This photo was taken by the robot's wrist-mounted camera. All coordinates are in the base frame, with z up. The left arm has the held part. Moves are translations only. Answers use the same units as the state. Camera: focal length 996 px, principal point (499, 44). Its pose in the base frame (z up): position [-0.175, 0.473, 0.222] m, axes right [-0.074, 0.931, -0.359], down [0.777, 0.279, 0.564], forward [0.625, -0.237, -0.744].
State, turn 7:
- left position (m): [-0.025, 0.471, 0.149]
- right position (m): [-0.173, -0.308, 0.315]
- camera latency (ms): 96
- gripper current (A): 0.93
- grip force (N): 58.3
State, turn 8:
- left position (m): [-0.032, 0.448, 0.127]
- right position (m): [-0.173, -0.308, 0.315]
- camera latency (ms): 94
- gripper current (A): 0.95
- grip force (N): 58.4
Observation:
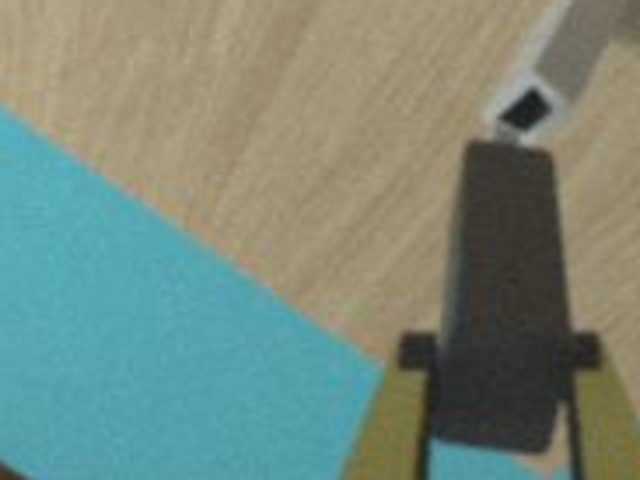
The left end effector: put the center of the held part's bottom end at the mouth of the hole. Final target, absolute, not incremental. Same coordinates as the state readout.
[-0.034, 0.449, 0.113]
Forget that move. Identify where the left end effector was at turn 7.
[-0.025, 0.471, 0.149]
